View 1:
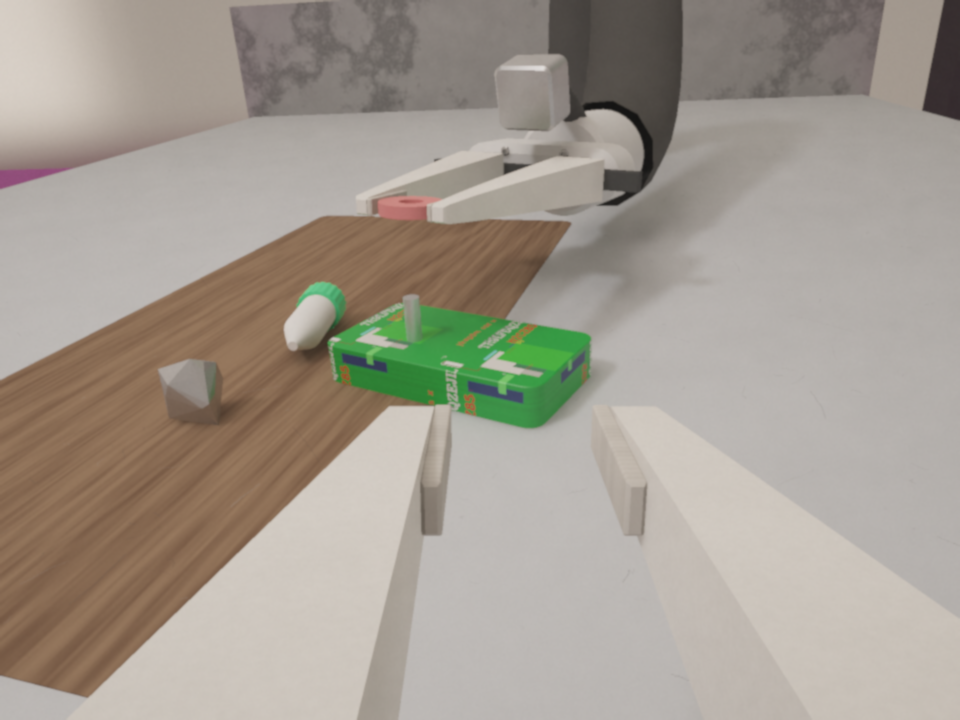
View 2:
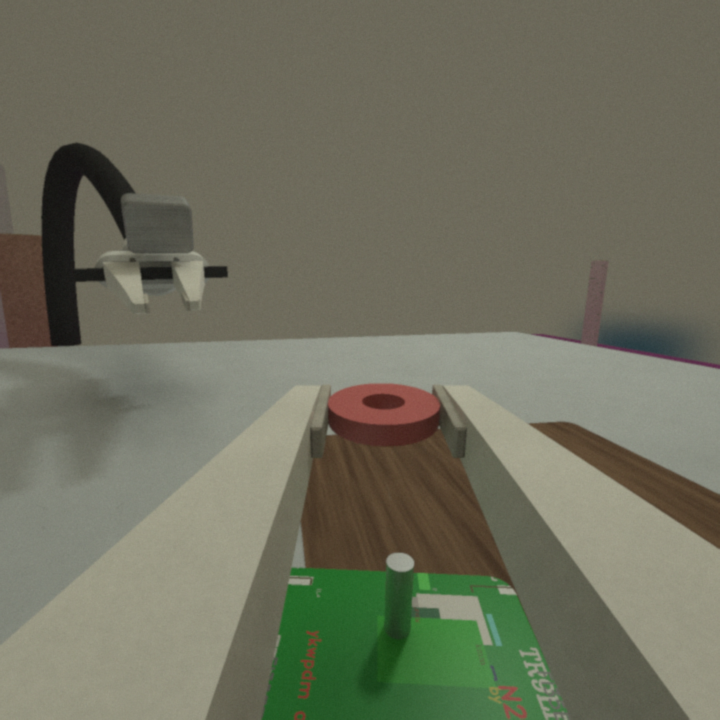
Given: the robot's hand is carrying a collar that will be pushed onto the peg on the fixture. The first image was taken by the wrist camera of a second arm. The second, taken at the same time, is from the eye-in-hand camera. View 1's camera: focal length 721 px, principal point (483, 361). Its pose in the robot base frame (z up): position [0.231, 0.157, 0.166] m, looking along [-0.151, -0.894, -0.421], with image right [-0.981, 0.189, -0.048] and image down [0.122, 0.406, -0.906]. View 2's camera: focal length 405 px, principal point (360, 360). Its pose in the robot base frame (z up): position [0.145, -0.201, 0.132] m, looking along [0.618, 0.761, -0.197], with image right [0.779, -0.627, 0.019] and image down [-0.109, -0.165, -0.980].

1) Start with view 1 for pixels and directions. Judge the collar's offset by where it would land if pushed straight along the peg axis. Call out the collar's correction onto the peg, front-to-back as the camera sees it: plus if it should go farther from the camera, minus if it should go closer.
+4.4 mm
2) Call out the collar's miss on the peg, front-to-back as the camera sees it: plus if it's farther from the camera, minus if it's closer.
-4.4 mm
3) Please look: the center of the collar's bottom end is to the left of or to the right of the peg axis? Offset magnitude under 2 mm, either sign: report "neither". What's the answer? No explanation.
right
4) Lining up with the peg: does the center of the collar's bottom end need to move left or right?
left
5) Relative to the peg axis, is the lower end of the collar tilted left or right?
left
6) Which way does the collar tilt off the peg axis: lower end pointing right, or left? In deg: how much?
3.3 deg left
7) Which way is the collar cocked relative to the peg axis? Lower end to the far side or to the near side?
near side
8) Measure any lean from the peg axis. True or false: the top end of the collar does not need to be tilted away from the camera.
True
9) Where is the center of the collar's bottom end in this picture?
(411, 214)
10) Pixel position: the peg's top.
(410, 297)
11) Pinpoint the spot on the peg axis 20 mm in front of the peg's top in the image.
(406, 252)
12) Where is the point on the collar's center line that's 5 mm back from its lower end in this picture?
(411, 201)
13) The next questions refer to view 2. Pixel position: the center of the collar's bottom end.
(383, 421)
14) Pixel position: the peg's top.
(400, 561)
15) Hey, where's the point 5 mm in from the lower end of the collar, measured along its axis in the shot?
(383, 401)
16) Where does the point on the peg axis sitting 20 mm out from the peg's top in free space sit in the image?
(403, 489)
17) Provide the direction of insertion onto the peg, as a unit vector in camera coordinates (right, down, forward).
[-0.02, 0.98, 0.20]
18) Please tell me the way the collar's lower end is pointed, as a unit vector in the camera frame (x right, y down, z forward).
[0.00, 0.96, 0.27]
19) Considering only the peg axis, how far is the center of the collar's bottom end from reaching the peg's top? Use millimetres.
36.7 mm
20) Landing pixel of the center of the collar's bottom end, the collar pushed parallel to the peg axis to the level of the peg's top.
(378, 557)
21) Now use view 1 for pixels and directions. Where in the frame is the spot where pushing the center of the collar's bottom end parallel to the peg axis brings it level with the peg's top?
(419, 300)
